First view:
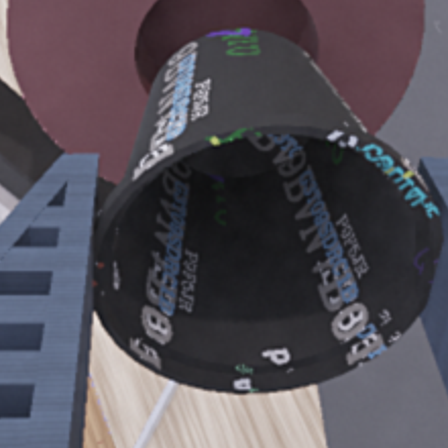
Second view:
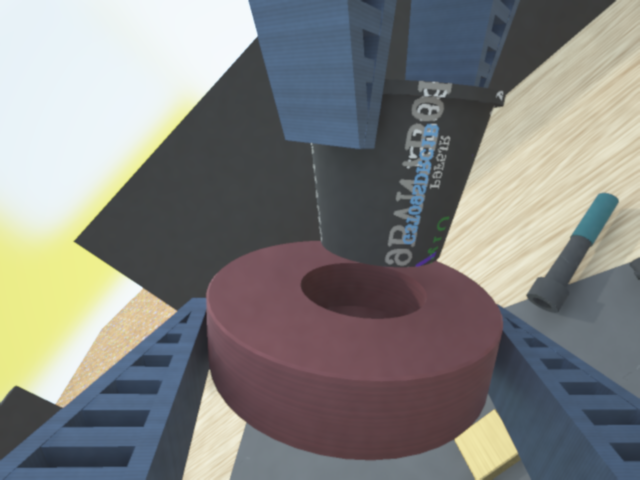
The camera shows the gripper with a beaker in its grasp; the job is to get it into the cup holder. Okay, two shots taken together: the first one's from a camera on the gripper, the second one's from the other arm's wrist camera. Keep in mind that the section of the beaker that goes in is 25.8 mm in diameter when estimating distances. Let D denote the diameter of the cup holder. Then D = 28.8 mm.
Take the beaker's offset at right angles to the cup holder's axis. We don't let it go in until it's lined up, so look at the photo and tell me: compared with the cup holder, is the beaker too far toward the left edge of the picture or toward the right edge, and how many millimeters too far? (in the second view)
Toward the right edge, 2.8 mm

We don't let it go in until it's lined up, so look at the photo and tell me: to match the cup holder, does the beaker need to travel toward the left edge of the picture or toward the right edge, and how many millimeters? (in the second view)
Toward the left edge, 2.8 mm
